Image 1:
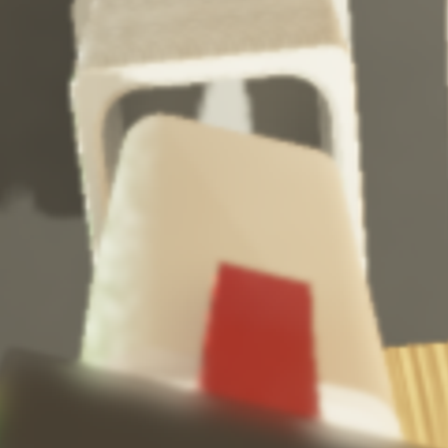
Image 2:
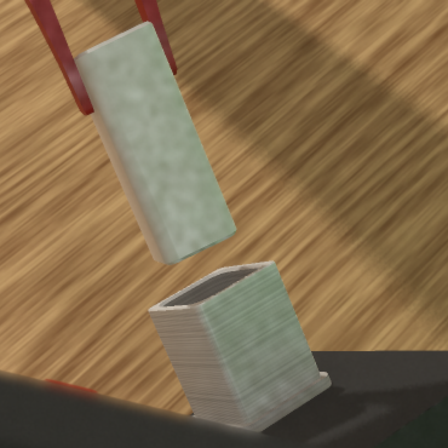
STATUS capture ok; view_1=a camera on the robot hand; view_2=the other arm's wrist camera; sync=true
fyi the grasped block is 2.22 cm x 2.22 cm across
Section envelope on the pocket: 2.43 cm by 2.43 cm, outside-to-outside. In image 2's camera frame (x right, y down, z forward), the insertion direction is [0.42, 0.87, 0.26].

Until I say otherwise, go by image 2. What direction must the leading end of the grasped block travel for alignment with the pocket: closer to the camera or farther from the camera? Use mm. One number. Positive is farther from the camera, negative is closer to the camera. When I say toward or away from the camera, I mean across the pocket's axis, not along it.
0.7

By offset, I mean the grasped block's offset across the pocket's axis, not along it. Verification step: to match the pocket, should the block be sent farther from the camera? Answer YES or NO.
YES

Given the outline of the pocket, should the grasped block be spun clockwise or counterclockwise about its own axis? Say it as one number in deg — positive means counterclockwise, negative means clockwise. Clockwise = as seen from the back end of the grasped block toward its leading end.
19

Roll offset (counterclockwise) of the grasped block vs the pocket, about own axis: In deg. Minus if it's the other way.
-19
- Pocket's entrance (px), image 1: (223, 195)
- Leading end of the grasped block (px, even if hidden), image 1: (216, 234)
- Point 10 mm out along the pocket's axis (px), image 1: (224, 226)
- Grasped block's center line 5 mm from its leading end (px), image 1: (216, 251)
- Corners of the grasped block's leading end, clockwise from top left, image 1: (139, 115), (339, 162), (288, 346), (96, 304)
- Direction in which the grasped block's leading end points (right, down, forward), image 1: [-0.01, -0.45, 0.89]
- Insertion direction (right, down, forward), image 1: [-0.01, -0.45, 0.89]
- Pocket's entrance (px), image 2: (209, 285)
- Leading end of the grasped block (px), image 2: (195, 247)
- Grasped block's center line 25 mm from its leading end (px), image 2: (160, 165)
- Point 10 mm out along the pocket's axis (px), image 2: (195, 254)
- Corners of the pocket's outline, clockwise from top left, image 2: (155, 306), (218, 270), (265, 264), (198, 302)
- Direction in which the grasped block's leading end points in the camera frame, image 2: [0.42, 0.87, 0.26]
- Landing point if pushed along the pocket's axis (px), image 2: (211, 285)
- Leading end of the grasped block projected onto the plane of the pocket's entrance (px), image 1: (215, 198)
